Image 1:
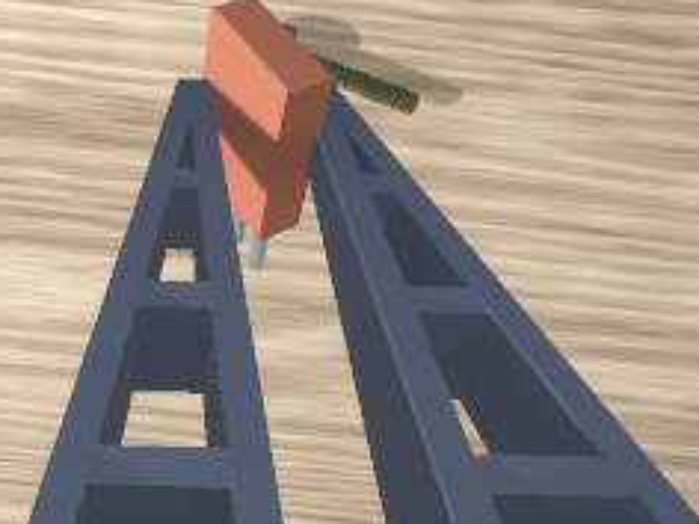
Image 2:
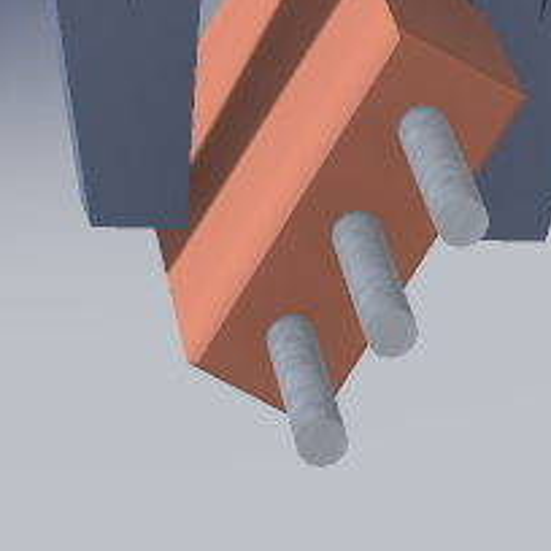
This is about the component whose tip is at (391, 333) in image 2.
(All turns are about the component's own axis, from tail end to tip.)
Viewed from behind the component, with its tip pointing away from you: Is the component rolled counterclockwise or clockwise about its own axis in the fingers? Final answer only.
counterclockwise

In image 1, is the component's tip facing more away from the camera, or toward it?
away
